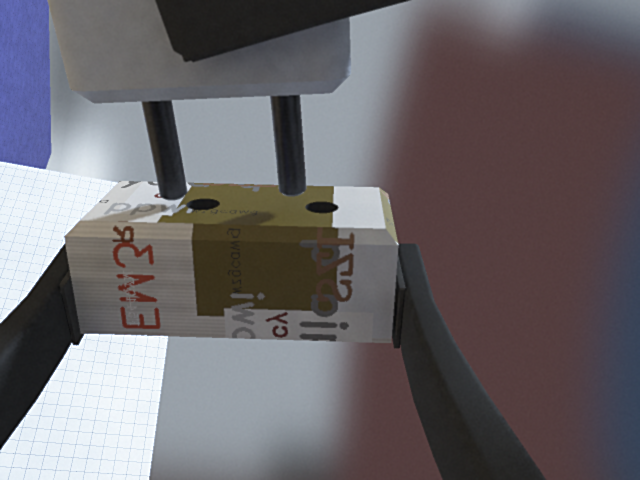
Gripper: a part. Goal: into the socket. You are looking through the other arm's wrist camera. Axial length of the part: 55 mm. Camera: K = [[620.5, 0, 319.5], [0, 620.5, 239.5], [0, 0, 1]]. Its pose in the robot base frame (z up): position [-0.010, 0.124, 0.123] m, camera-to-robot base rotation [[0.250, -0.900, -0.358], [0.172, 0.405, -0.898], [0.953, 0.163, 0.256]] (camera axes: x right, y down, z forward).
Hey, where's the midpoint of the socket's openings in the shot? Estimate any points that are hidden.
[262, 205]

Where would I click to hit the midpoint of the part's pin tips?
[233, 193]

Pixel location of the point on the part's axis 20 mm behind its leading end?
[216, 67]

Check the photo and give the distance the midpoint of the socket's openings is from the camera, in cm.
10.0 cm

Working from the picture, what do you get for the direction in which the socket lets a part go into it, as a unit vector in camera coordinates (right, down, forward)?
[-0.02, 0.91, 0.41]

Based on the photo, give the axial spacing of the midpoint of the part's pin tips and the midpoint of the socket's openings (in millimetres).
2 mm

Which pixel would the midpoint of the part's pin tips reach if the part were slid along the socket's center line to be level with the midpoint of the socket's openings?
[233, 204]

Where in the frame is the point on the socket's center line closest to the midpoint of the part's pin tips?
[262, 195]

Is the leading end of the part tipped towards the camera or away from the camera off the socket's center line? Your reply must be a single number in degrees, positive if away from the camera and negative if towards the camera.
+5

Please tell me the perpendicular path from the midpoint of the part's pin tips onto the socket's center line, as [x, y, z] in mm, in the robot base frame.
[1.1, 1.1, 4.3]

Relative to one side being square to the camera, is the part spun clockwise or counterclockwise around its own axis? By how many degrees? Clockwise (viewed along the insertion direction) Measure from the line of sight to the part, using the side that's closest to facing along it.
Clockwise, 12°

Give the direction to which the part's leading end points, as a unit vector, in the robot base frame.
[-0.94, -0.09, 0.32]

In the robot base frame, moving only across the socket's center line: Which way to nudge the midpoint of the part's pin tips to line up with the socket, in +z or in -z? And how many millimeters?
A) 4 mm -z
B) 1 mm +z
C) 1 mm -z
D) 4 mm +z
D

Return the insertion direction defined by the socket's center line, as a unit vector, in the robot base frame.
[-0.97, 0.00, 0.24]

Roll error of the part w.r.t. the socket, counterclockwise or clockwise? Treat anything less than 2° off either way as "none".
none

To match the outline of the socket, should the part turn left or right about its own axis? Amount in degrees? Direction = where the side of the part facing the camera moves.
0°

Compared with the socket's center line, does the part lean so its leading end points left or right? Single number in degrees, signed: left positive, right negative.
-5
